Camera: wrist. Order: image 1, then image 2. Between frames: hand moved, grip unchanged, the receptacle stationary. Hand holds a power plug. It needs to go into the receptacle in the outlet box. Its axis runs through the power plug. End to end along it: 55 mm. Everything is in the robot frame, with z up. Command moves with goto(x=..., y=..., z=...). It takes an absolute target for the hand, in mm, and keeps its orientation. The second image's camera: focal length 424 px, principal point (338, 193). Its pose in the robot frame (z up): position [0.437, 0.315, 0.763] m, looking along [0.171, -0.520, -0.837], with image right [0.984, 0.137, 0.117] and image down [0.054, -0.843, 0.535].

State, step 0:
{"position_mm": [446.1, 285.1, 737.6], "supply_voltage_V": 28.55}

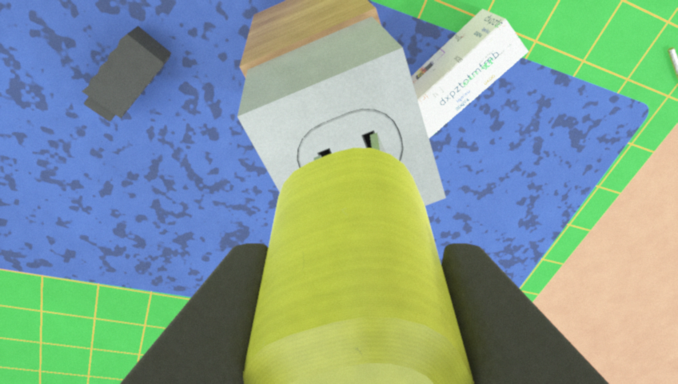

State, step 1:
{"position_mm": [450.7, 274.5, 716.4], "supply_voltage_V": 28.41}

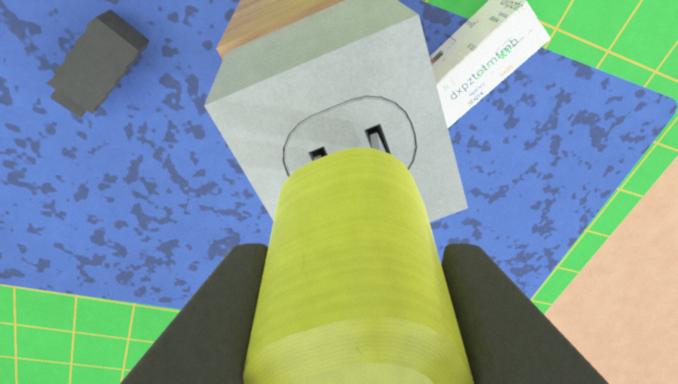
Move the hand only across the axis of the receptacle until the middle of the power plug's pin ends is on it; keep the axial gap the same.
goto(x=451.0, y=274.0, z=716.4)
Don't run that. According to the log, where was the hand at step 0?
[446.1, 285.1, 737.6]
